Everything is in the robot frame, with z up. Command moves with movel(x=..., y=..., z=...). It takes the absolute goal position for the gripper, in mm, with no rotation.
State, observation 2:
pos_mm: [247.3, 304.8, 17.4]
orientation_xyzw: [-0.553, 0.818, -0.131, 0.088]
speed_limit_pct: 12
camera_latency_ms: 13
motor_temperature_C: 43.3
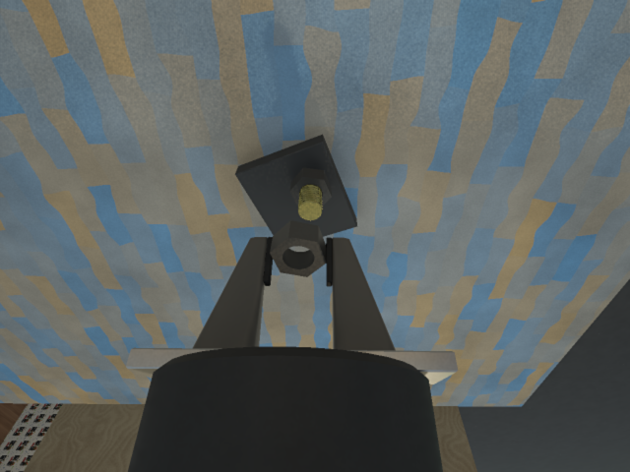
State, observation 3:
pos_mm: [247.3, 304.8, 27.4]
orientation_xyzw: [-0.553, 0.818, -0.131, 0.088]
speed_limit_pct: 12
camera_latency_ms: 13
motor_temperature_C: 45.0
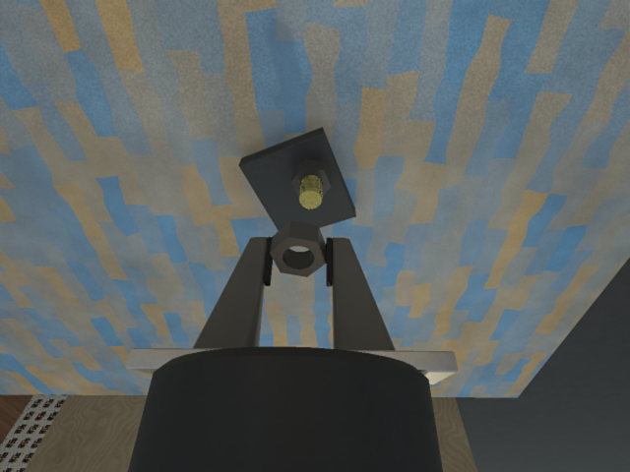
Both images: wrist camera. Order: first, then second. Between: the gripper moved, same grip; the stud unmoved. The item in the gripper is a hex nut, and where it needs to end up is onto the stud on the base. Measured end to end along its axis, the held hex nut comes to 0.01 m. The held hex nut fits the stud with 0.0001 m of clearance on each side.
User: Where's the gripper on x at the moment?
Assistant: 247.3

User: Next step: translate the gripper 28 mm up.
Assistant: movel(x=247.3, y=304.8, z=55.4)

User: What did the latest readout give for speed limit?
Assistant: 12%
